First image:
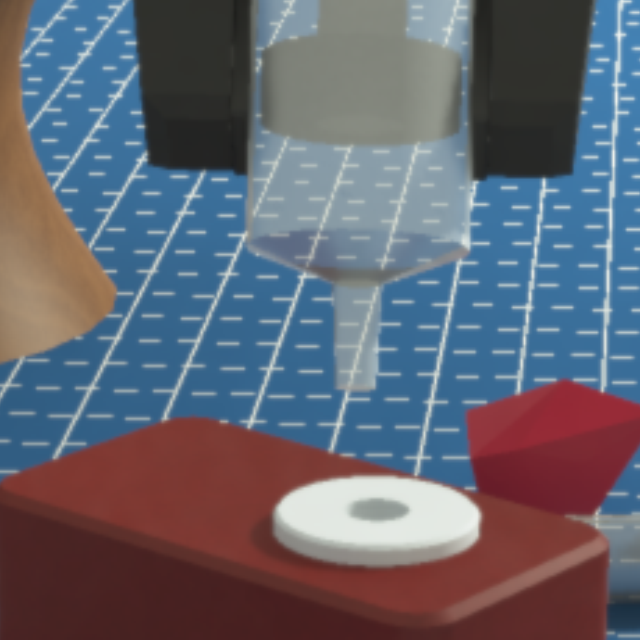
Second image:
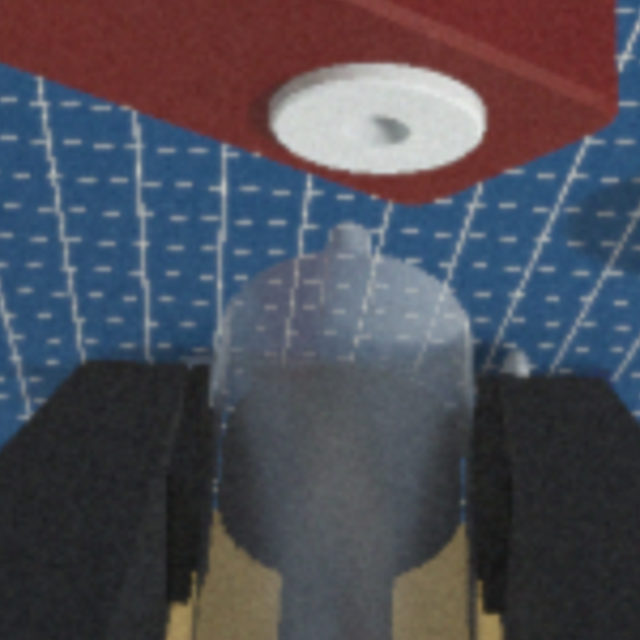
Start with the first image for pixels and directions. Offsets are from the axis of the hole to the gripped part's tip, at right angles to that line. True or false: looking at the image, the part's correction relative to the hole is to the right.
True
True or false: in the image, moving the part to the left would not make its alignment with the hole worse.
False
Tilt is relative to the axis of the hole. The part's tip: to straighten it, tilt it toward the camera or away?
Away, by 25.7°.
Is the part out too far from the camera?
Yes
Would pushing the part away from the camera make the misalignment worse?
Yes
